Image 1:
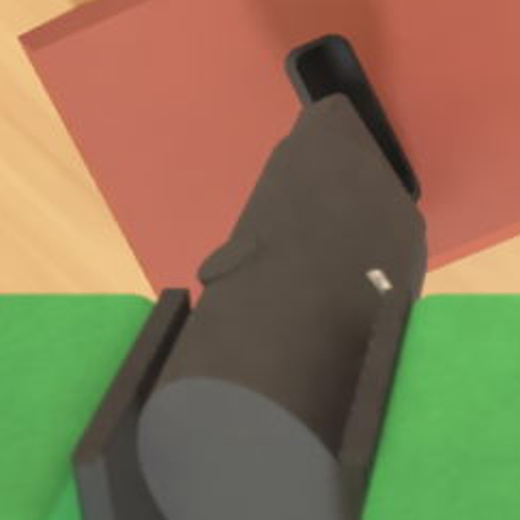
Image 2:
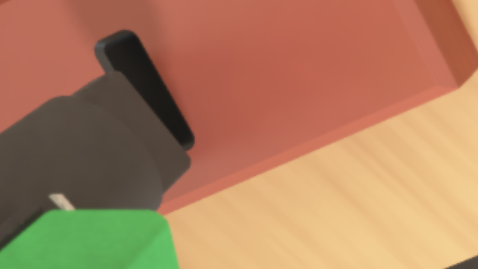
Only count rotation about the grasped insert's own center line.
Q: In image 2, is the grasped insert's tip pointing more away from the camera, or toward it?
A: Away

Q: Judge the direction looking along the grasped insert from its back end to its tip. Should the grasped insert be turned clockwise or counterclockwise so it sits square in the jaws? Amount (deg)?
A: 27° clockwise

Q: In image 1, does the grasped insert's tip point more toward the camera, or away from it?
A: Away
